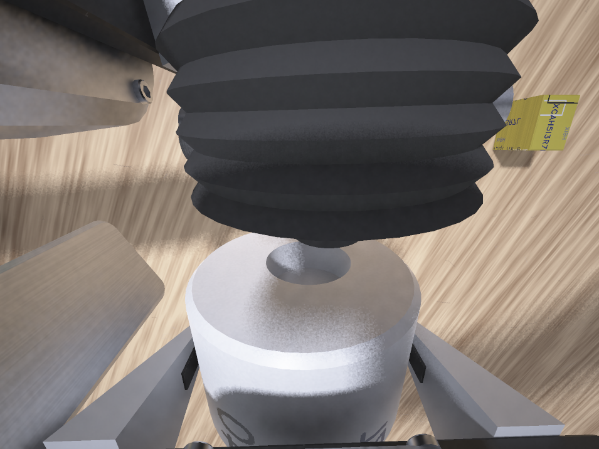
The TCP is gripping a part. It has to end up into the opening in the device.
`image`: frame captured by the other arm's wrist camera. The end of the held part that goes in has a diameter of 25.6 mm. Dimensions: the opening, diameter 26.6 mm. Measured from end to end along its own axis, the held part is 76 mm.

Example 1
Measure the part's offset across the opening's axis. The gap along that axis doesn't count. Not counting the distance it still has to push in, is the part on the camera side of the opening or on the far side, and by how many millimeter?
On the camera side, 18.0 mm.
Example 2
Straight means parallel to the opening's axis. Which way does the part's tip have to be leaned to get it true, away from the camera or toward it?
Toward
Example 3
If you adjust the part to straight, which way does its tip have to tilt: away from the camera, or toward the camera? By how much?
Toward the camera, 3 degrees
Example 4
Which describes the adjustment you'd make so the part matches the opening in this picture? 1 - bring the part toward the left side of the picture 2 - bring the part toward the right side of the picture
1
